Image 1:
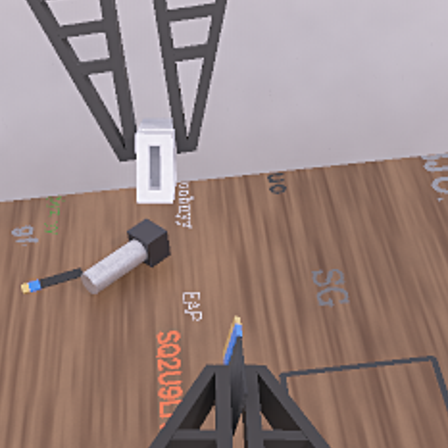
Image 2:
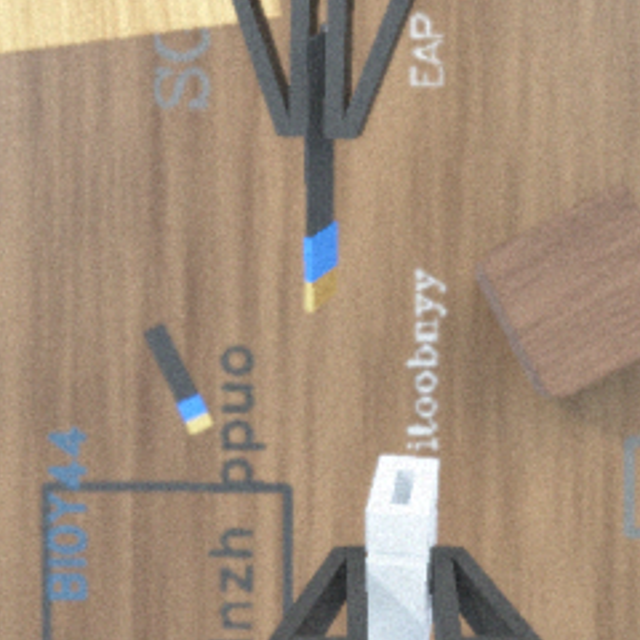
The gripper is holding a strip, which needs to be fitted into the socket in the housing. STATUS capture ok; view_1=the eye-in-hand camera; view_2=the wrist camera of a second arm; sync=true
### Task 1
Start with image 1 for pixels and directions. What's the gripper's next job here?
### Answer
Twist the strip 17 deg counterclockwise, as seen from its rear end. Move the strip 15.6 mm left and 28.7 mm to the near side. Then guide it straight in.

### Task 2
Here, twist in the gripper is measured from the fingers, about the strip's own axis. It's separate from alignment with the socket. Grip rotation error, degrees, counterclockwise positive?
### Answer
-16°
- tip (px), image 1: [231, 334]
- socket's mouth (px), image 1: [154, 168]
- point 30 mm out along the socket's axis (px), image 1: [144, 203]
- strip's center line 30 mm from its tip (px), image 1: [237, 402]
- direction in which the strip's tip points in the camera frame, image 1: [-0.03, -0.26, 0.97]
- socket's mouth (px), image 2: [403, 484]
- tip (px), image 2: [321, 301]
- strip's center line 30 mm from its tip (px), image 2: [318, 73]
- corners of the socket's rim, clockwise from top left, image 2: [398, 466], [416, 467], [408, 503], [390, 502]
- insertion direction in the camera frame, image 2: [0.00, 0.90, 0.45]
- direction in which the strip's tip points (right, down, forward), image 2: [0.00, 0.89, 0.45]
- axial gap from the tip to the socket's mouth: 9.9 mm
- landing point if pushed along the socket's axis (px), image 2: [322, 369]
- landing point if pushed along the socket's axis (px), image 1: [230, 316]
